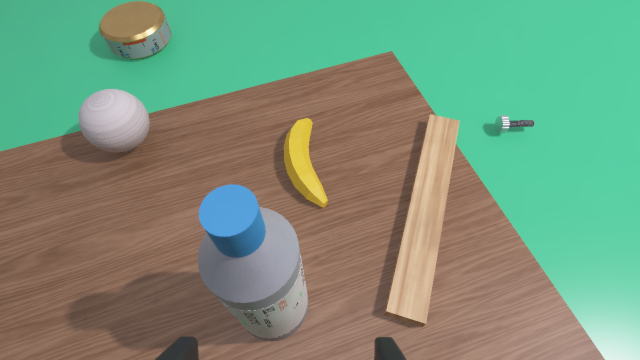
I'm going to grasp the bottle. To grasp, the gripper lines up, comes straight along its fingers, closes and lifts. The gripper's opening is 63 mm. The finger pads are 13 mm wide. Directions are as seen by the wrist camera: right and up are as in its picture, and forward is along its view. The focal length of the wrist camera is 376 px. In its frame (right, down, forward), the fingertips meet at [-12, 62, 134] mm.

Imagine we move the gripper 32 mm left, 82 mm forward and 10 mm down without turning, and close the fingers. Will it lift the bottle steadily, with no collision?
No

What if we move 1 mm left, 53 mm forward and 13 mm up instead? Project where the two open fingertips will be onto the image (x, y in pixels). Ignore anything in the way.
[230, 277] and [357, 277]

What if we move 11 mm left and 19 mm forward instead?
[187, 332] and [341, 332]

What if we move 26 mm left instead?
[125, 352] and [300, 352]
